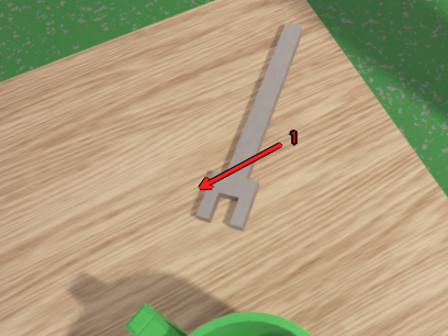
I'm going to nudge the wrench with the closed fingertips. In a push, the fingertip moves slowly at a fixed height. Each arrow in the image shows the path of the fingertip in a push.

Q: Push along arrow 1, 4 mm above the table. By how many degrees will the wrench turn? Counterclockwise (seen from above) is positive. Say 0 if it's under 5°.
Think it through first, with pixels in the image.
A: The push goes from [279, 145] to [201, 187].
In the image, it goes mostly left.
The center of mass is at [258, 122].
The push's line passes below the center of mass.
Pushing left, below the center of mass, turns it clockwise.
Answer: -20
